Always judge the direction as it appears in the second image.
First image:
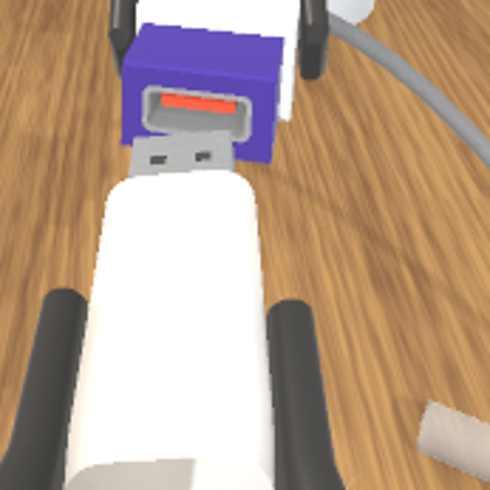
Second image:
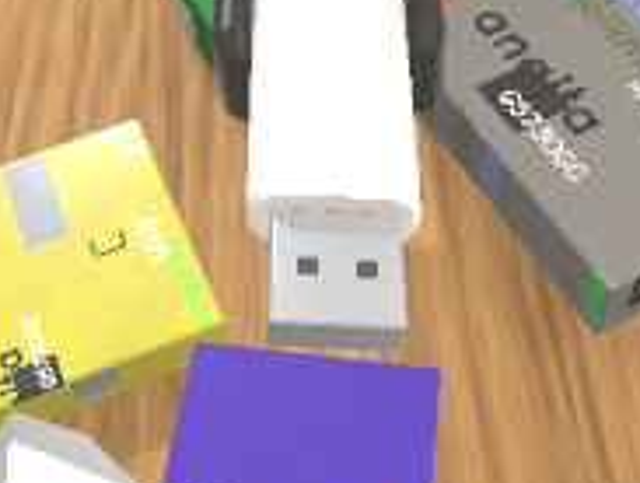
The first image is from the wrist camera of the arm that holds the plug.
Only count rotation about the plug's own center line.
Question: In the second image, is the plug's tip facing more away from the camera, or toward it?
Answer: Toward

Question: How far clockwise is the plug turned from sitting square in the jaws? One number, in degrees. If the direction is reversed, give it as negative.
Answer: 9
